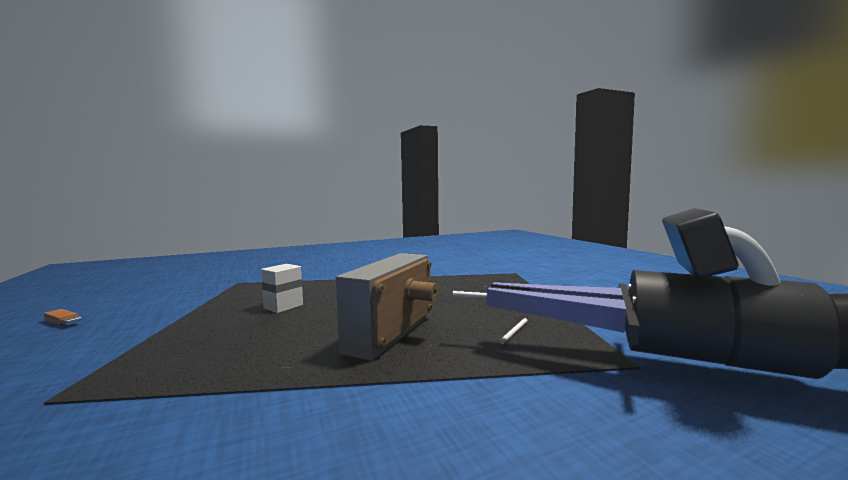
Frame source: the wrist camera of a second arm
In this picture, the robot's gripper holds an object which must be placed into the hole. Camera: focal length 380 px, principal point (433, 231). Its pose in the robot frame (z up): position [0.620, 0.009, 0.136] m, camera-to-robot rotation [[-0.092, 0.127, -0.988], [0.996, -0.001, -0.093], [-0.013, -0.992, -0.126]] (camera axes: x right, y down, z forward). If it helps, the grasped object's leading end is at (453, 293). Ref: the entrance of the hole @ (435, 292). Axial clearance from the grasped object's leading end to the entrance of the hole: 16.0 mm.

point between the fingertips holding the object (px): (489, 293)
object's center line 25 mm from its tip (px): (482, 295)
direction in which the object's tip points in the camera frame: [-0.97, -0.03, 0.23]
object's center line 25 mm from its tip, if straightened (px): (481, 296)
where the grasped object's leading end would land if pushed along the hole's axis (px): (435, 291)

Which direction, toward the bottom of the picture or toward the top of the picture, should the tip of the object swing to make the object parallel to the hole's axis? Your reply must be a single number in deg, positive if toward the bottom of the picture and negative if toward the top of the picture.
-3

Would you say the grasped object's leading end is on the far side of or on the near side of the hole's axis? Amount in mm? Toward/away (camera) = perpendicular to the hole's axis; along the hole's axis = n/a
Can't tell exactly from this view: somewhere between 2 mm to the near side and 8 mm to the far side. A closer look or another angle would help.

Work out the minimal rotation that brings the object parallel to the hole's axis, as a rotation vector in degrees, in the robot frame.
[1, 0, -10]

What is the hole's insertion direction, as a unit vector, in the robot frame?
[-0.32, -0.95, 0.00]
